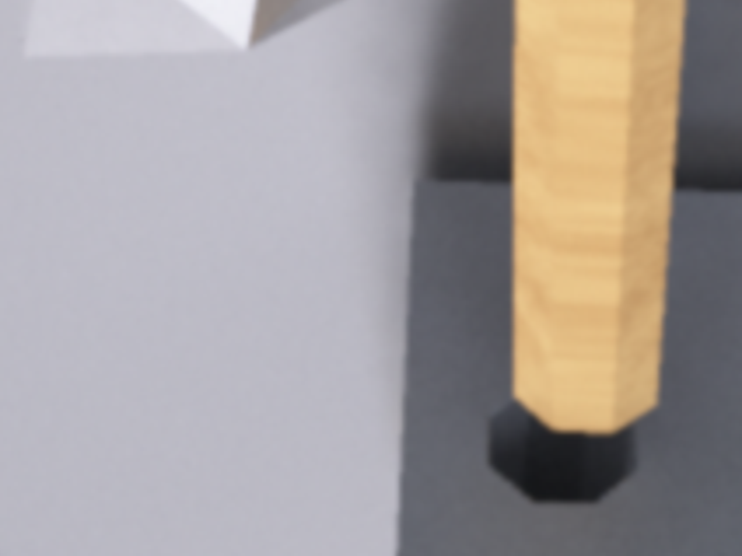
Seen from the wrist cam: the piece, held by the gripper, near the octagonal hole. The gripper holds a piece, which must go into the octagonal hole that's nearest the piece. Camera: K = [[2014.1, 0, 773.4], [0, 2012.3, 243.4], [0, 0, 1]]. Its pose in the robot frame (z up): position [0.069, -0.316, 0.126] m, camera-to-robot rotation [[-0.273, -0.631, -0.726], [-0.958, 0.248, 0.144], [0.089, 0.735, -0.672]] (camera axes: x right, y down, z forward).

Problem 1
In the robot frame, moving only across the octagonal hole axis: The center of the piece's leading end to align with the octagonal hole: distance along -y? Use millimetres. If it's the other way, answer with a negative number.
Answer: -1.5

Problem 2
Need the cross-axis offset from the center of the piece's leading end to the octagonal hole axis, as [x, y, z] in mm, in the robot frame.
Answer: [0.7, 1.5, 3.6]

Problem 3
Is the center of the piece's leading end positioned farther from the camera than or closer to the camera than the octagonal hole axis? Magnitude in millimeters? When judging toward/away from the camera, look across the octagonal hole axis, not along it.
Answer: Farther, 3.8 mm

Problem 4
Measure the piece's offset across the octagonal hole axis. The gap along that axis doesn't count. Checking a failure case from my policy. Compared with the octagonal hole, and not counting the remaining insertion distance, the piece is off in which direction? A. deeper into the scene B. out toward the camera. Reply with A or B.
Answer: A

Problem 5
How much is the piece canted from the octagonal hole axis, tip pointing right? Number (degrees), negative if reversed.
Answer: 4

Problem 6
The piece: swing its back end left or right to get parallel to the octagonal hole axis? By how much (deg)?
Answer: Right, 4 degrees

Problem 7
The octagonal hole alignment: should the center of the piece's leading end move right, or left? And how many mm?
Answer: Left, 1.3 mm

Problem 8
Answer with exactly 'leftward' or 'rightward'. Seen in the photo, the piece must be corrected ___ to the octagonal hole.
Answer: leftward

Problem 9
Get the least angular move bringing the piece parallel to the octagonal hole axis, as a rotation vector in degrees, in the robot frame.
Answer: [-2, -5, -3]

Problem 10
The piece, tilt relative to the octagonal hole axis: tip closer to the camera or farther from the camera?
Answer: Closer

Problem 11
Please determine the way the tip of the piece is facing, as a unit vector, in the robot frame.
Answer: [-0.93, 0.36, 0.09]
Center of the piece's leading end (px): [587, 379]
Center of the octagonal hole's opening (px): [563, 441]
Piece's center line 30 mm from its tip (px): [599, 69]
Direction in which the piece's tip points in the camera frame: [-0.09, 0.74, 0.67]
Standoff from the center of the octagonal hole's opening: 3.2 mm
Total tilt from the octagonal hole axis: 6 degrees
